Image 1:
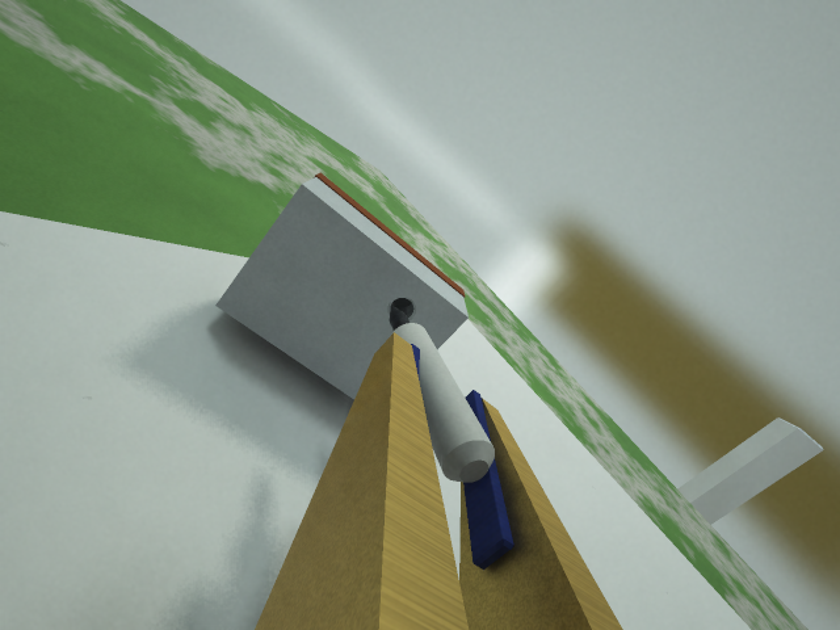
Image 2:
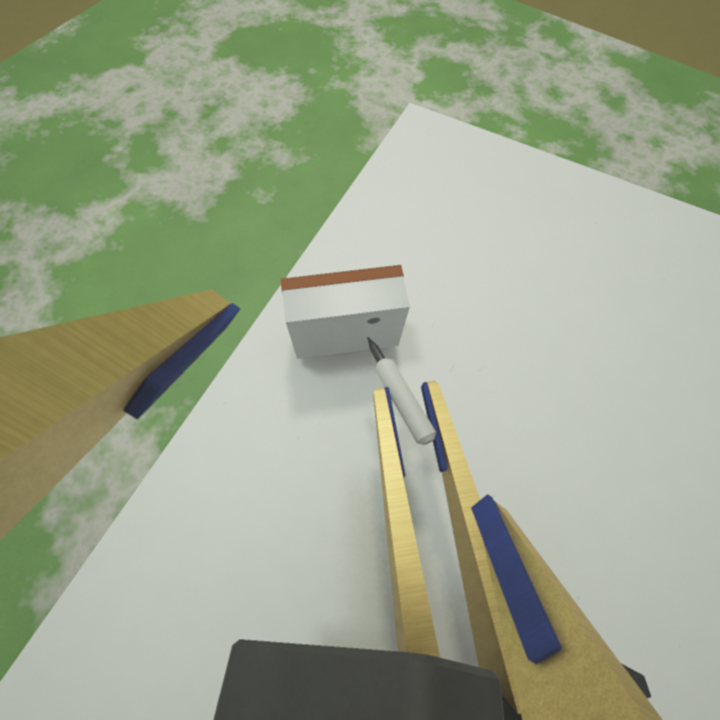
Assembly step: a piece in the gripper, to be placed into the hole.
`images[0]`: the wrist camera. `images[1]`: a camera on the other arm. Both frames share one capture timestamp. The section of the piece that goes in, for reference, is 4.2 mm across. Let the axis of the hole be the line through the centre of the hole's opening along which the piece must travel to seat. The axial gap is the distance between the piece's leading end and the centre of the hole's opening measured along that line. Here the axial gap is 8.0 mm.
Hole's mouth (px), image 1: [401, 309]
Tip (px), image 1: [391, 306]
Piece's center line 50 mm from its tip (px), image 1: [468, 460]
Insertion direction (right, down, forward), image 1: [0.00, -0.39, 0.92]
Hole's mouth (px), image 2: [374, 321]
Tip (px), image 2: [367, 337]
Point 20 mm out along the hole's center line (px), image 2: [381, 362]
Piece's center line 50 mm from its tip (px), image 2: [425, 437]
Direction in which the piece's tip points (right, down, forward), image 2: [-0.43, -0.80, 0.42]
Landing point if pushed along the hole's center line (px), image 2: [364, 321]
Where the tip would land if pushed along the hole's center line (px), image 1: [393, 295]
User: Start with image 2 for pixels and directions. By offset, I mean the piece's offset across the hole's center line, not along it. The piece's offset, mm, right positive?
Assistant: -4.0 mm
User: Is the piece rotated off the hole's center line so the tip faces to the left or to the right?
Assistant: Left
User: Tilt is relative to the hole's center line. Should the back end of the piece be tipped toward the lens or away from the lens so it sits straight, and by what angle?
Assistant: Away from the lens, 3°
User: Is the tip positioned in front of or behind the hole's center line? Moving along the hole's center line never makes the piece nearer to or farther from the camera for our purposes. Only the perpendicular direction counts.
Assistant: In front
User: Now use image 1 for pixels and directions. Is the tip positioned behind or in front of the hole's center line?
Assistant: In front
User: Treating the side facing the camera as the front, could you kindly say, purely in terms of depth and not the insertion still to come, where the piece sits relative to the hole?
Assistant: In front of it
